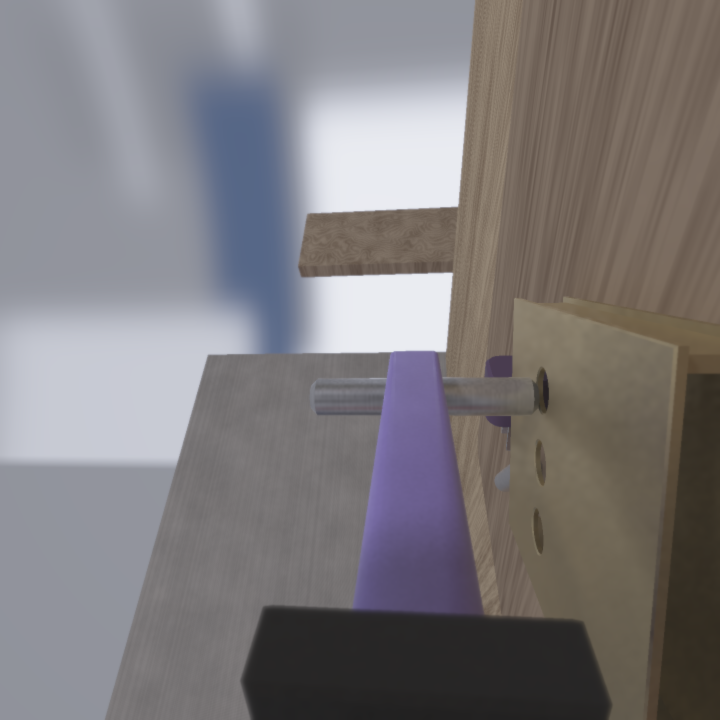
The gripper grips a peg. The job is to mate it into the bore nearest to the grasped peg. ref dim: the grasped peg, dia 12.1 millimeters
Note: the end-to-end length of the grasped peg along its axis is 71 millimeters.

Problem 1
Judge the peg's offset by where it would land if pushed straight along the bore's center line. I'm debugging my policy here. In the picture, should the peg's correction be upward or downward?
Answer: Upward
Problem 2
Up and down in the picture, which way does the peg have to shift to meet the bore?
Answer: Up
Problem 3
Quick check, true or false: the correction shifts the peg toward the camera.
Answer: True
